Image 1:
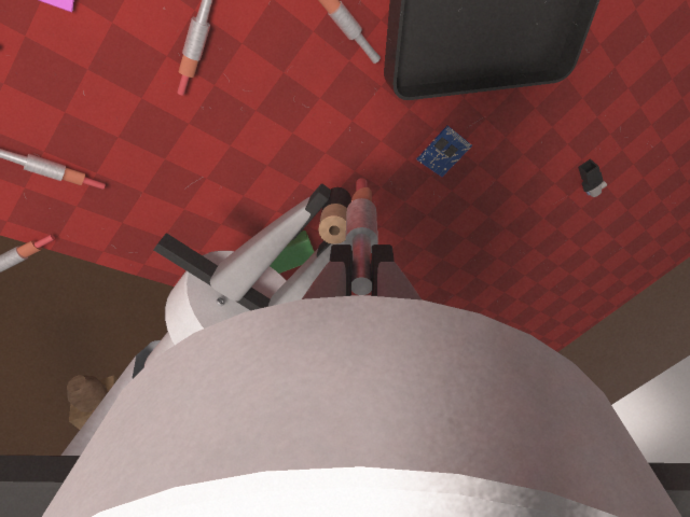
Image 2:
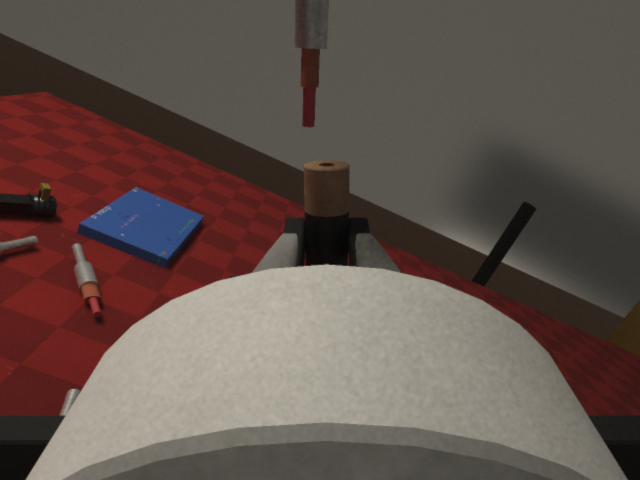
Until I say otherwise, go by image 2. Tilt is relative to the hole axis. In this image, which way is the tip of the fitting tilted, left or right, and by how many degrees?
Left, 3 degrees
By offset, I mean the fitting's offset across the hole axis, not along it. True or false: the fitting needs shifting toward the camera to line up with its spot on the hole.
True
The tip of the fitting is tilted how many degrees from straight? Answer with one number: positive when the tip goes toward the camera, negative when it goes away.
-3°
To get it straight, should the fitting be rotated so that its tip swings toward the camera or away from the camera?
Toward the camera
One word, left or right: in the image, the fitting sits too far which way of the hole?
left
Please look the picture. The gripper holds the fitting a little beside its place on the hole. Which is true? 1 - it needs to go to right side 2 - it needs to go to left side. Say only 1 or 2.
1
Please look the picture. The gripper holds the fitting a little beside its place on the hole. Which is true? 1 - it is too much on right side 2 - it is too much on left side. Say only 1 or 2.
2
